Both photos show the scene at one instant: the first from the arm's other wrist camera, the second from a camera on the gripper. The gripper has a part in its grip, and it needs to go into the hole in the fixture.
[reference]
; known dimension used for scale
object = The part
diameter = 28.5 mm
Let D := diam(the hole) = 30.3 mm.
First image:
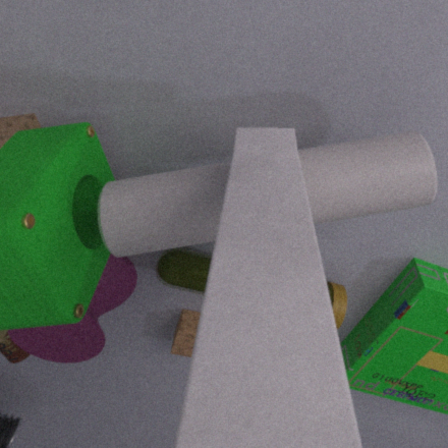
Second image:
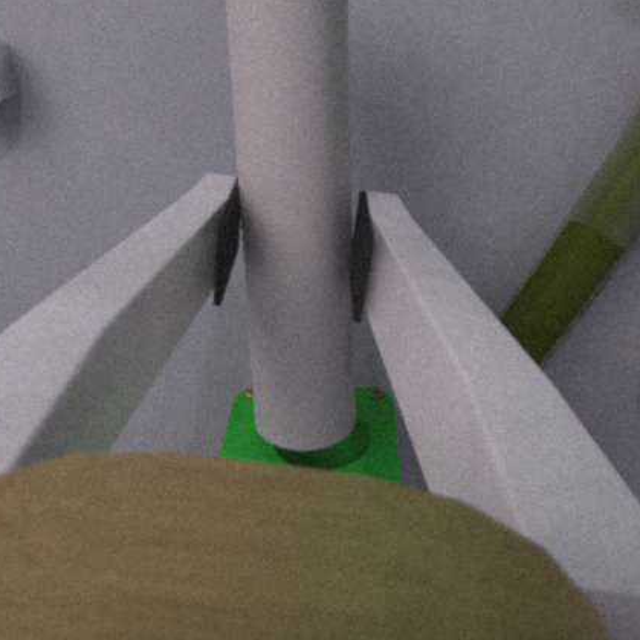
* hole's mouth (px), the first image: (92, 211)
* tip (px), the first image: (111, 219)
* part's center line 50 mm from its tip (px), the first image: (241, 197)
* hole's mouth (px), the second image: (321, 436)
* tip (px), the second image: (305, 425)
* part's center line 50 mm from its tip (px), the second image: (298, 260)
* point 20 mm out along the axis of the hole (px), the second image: (318, 382)
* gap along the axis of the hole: 13 mm
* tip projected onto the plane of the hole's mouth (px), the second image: (307, 460)
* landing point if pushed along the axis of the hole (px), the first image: (78, 223)
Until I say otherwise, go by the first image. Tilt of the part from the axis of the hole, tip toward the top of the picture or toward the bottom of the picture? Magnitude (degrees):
down, 3°
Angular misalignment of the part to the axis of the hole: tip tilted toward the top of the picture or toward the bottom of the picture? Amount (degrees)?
down, 3°
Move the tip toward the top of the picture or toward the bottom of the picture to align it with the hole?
up
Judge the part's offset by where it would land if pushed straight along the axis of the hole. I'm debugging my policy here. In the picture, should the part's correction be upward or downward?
Upward
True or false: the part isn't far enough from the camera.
True
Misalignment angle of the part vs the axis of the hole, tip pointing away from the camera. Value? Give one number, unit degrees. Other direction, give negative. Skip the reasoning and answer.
-4
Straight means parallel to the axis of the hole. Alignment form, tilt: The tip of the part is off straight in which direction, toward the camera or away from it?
The tip is off straight by 4° toward the camera.
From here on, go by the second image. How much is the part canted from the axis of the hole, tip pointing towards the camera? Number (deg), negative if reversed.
5
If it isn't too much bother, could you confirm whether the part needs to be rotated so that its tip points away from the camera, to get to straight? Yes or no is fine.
Yes
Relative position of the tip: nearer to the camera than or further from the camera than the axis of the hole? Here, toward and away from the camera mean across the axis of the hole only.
nearer
